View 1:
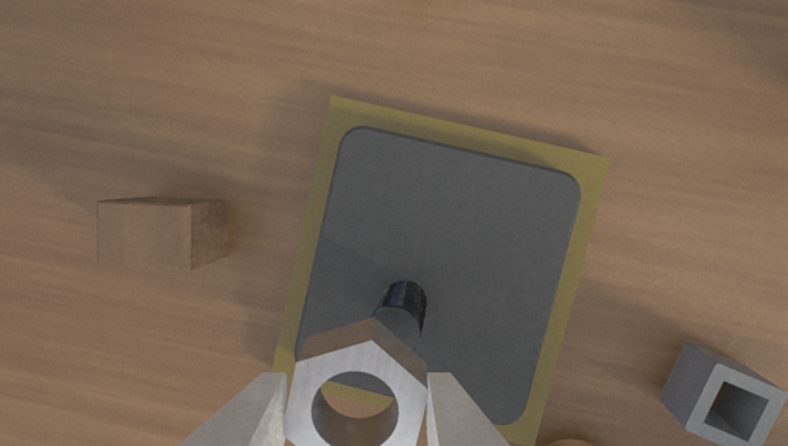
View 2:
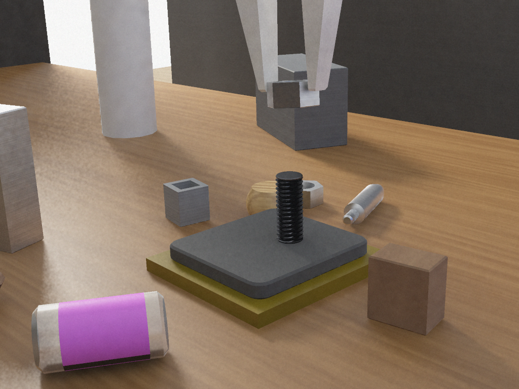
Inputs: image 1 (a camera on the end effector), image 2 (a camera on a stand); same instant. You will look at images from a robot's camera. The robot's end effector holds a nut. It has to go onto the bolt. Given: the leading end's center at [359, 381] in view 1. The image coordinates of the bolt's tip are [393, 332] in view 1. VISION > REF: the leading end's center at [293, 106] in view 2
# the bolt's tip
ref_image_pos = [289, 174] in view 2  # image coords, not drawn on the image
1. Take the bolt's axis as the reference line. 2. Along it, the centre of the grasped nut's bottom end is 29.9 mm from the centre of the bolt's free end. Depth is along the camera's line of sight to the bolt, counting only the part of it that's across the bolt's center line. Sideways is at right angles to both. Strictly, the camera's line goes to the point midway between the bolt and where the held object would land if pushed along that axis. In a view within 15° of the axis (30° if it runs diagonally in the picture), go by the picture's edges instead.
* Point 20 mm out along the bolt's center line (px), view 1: [382, 362]
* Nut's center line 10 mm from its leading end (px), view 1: [355, 411]
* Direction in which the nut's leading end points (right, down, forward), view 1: [0.00, -0.18, 0.98]
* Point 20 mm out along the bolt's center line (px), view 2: [288, 129]
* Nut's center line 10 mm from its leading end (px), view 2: [292, 81]
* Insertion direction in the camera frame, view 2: [0.03, 0.95, 0.32]
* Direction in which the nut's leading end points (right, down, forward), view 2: [0.05, 0.98, 0.19]
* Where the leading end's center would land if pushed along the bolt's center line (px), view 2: [294, 175]
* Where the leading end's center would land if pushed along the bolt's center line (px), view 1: [381, 332]
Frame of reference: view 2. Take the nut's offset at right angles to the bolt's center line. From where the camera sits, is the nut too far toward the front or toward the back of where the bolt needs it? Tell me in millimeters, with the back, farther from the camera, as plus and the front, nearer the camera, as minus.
-1.5 mm
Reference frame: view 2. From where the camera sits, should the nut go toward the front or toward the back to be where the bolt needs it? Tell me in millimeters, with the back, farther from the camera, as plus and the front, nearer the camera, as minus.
+1.5 mm
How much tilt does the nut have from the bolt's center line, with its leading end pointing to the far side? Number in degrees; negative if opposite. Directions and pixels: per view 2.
-7
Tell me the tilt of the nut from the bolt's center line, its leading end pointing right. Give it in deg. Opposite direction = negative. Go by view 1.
-7
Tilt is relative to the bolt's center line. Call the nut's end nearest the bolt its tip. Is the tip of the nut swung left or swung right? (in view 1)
It's swung left.
